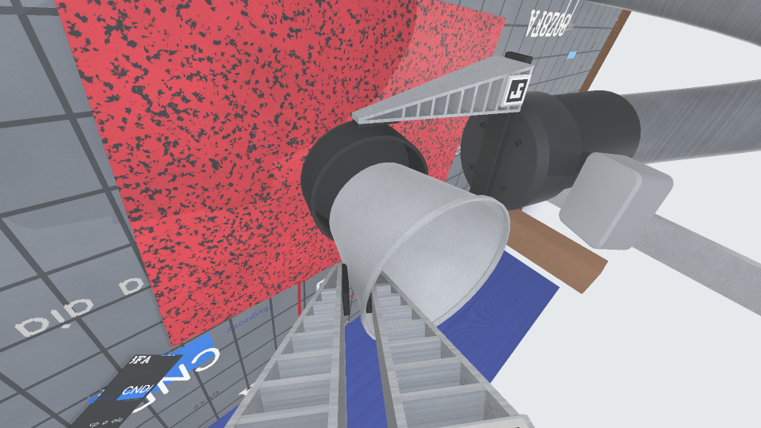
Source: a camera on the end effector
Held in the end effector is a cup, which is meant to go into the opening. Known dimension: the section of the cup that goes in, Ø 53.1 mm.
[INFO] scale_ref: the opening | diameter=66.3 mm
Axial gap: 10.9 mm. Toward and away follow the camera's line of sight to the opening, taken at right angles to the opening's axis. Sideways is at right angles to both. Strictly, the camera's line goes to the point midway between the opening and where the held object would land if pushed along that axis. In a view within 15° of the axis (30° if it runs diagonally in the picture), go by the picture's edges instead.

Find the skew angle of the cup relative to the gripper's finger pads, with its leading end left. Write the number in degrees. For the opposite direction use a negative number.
24
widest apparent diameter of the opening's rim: 121 px
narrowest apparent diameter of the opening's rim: 92 px
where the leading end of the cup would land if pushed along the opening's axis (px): (368, 198)

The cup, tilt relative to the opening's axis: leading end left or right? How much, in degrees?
left, 6°

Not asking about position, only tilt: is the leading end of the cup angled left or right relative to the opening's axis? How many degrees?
left, 6°
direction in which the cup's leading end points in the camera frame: [-0.52, -0.53, 0.67]
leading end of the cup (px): (376, 209)
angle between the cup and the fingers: 31°

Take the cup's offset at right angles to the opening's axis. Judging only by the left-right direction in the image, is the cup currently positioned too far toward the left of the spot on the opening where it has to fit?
Yes

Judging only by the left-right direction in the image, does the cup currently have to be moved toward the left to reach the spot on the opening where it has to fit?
No
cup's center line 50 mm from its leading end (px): (437, 271)

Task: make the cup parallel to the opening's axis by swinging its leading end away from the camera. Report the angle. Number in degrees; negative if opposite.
4

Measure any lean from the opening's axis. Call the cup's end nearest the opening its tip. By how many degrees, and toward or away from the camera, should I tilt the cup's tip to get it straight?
4 degrees, away from the camera.
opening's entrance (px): (373, 196)
